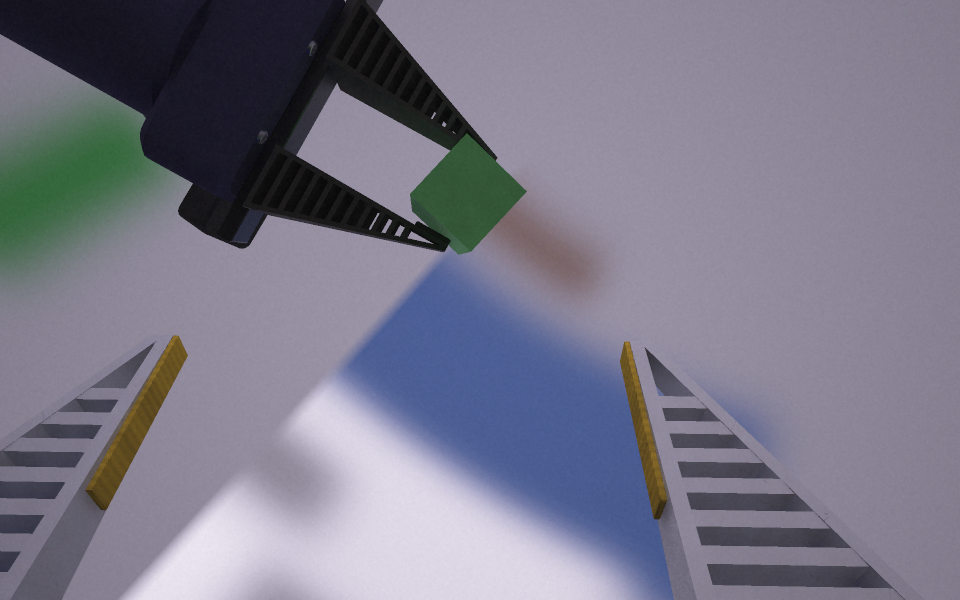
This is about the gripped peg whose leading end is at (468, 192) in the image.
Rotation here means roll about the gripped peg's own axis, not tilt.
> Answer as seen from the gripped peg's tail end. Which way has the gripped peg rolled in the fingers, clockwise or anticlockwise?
anticlockwise

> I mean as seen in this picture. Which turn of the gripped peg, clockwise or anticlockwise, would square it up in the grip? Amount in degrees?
anticlockwise, 13.5°

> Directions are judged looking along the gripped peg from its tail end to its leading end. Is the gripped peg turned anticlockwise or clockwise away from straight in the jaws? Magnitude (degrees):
anticlockwise, 13.5°

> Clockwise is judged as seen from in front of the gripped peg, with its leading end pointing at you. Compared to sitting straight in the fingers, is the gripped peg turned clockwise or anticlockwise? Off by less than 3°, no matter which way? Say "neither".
clockwise
